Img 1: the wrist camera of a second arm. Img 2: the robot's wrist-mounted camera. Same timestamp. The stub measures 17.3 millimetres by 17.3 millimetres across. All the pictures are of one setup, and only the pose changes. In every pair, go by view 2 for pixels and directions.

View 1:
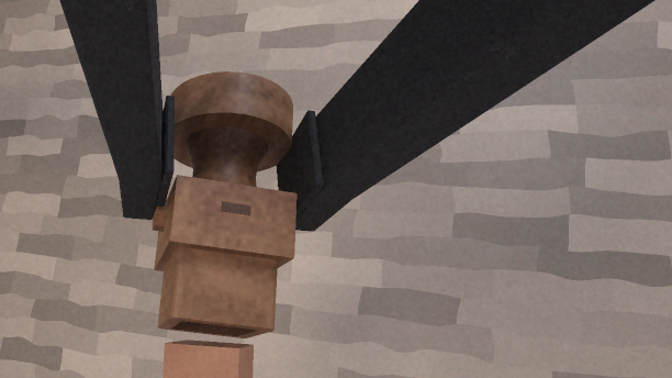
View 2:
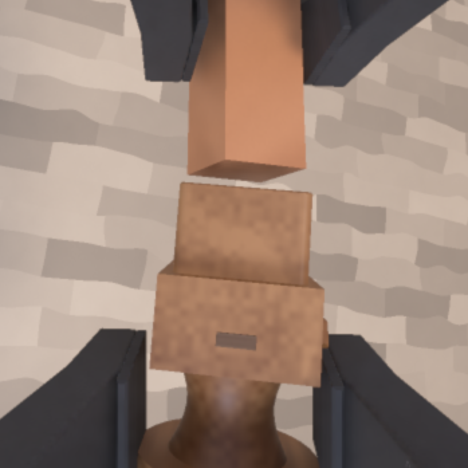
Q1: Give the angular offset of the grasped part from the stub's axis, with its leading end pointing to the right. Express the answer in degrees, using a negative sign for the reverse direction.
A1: 4

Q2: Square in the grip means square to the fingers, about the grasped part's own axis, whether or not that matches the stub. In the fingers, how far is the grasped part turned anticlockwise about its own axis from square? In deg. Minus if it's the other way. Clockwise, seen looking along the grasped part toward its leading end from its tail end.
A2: 0

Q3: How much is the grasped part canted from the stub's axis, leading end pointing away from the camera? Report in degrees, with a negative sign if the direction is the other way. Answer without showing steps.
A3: -8

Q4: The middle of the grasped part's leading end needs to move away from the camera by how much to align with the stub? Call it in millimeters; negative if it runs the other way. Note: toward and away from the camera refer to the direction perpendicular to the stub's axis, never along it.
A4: 0
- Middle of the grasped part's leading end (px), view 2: (244, 188)
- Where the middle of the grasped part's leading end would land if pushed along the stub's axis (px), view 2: (244, 171)

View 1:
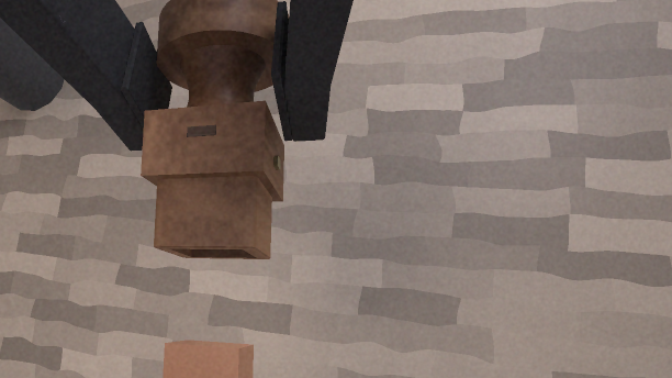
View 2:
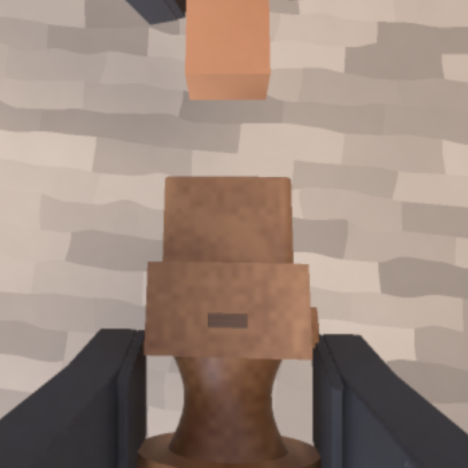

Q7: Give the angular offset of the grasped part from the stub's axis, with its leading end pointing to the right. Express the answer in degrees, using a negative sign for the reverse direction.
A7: 0

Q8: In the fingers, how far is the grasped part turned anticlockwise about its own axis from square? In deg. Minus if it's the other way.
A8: 0

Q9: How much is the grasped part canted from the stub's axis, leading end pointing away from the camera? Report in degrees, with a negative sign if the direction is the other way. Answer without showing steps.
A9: 0

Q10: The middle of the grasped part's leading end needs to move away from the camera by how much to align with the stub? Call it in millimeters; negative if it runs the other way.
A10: 0
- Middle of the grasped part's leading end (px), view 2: (227, 187)
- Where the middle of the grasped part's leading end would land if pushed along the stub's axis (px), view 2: (227, 87)

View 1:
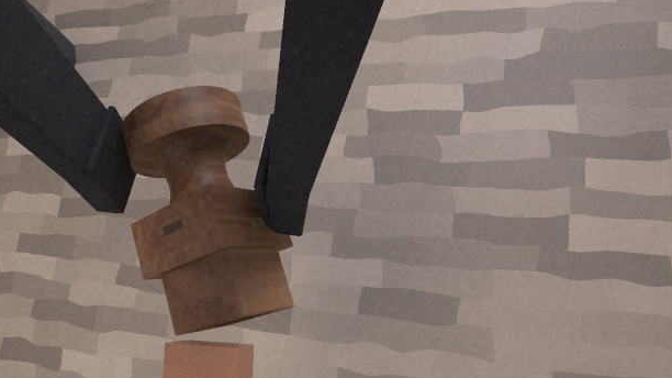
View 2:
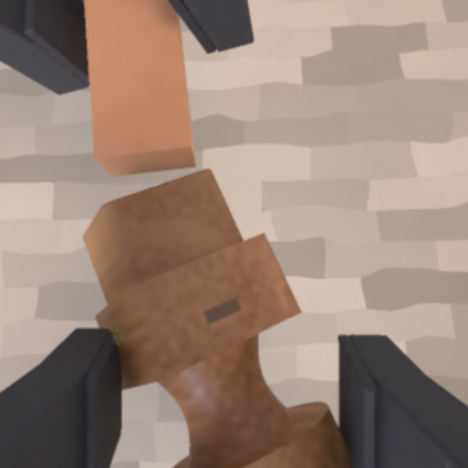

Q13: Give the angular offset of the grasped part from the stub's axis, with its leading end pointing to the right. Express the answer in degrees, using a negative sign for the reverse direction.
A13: -17

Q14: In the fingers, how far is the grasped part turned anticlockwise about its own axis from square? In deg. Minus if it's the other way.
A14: -23

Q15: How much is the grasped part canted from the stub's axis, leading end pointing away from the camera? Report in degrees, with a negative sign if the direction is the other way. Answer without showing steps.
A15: 2

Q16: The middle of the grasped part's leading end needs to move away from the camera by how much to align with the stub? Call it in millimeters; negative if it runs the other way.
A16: -13
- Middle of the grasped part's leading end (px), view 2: (144, 203)
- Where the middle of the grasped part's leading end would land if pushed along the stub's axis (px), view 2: (142, 177)

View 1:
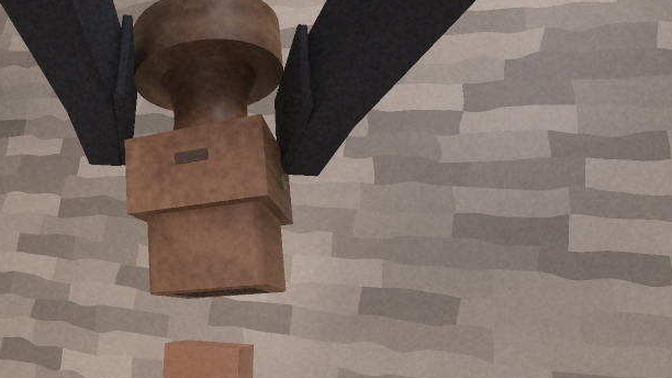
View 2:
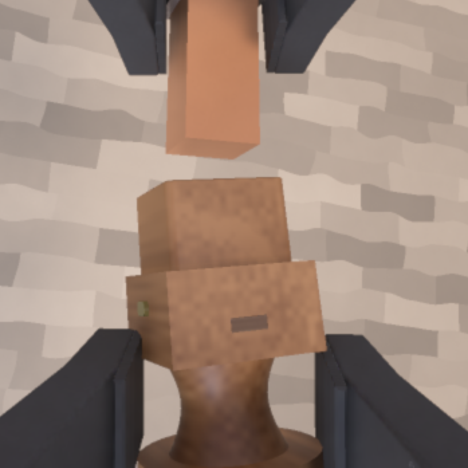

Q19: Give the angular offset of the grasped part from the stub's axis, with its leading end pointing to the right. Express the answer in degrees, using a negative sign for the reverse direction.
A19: -6

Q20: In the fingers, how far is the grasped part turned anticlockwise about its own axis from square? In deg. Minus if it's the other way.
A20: -22

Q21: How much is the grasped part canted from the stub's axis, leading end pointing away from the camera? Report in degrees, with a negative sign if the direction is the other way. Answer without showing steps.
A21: -2

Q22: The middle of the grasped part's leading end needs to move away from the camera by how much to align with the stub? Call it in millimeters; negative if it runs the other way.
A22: 15
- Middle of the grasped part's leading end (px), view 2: (205, 187)
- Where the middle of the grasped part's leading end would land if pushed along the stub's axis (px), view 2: (206, 132)

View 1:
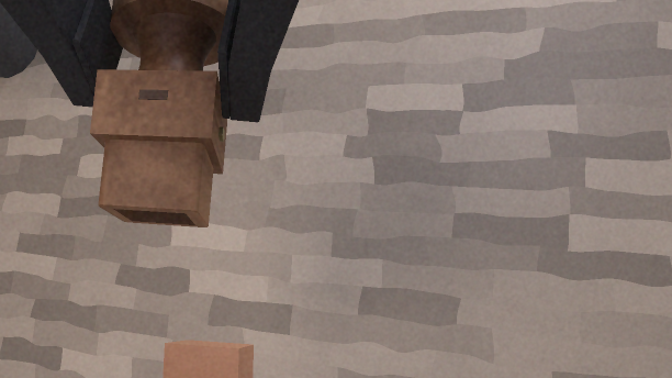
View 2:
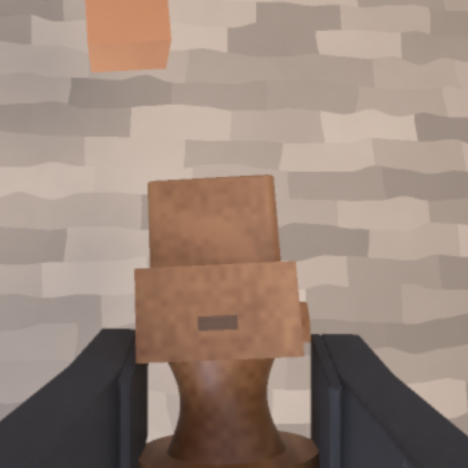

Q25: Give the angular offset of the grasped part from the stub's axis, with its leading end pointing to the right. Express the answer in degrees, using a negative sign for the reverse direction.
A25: 3

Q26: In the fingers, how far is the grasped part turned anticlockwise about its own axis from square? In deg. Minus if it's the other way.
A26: 0

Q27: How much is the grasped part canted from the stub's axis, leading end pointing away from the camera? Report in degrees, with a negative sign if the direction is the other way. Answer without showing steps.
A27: 0

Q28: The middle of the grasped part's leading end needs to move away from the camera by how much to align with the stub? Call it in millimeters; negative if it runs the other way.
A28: 1
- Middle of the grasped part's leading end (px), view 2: (211, 187)
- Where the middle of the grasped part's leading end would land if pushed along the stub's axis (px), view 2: (197, 49)

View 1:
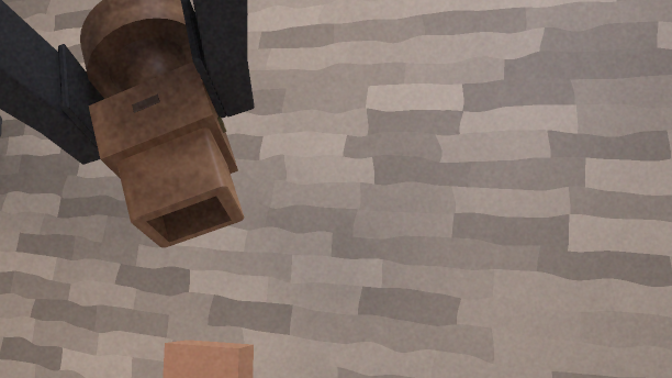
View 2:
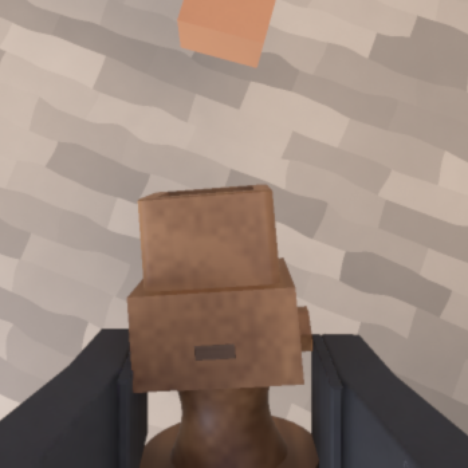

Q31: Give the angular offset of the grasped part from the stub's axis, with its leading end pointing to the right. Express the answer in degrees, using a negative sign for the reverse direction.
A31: -21

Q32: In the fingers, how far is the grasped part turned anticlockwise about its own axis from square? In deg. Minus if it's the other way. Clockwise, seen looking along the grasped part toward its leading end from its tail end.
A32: 1

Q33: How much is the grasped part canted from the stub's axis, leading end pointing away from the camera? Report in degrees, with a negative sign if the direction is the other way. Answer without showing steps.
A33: -7

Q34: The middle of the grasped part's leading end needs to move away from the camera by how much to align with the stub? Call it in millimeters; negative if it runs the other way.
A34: 2
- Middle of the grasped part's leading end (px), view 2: (207, 191)
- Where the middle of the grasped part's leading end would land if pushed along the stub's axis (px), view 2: (247, 50)
